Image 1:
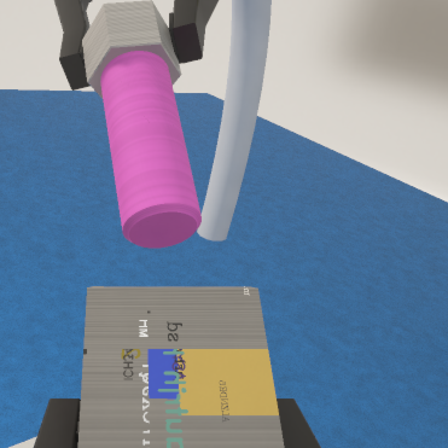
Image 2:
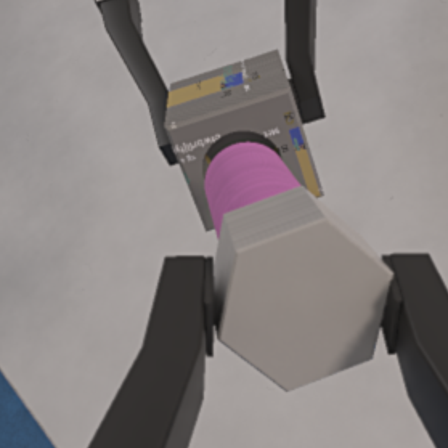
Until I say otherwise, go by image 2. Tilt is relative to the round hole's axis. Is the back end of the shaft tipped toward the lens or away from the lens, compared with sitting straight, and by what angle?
Toward the lens, 11°
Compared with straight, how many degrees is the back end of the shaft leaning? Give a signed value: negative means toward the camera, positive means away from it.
-11°
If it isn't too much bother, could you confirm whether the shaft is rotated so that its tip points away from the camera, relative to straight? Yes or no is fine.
Yes
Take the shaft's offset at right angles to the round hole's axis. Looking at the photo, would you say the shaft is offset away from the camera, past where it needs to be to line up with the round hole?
No
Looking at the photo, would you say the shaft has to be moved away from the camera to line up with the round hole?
Yes
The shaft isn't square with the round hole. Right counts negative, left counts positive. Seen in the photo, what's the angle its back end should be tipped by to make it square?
6°
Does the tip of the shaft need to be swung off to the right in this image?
Yes.
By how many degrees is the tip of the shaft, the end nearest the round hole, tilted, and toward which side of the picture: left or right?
6° to the left
